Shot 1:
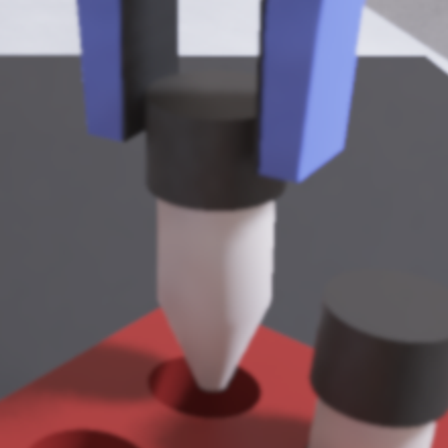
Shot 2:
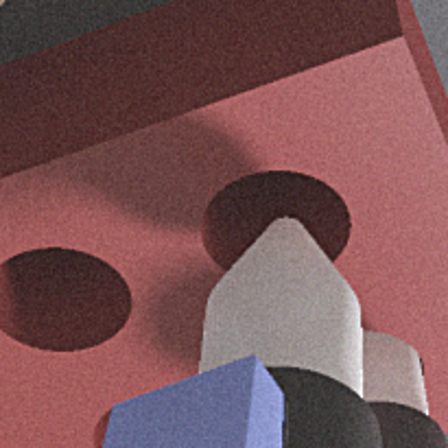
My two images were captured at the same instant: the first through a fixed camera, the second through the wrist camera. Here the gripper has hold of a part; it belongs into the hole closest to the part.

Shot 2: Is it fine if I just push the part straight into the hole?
Not yet. Tilt the part's rear end 4 degrees right and 4 degrees away from the camera, pivoting on its tip. Shift the part 1 mm left. Then slide it straight in.
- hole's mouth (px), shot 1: (204, 386)
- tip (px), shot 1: (212, 383)
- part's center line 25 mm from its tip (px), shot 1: (214, 252)
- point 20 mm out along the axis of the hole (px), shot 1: (218, 283)
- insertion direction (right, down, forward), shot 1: [-0.11, 0.89, 0.45]
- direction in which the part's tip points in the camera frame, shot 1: [-0.01, 0.90, 0.44]
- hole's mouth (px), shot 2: (276, 229)
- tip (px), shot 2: (286, 232)
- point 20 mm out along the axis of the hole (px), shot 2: (283, 339)
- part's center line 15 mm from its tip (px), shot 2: (283, 307)
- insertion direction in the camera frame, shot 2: [-0.07, -0.69, 0.72]
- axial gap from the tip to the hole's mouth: 0 mm
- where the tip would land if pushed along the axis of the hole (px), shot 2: (286, 230)
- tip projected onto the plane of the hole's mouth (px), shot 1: (211, 385)
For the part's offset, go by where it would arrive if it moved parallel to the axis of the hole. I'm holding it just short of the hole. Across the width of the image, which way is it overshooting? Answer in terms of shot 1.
To the right.
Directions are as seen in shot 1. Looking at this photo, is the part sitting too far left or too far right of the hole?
It's sitting too far right.
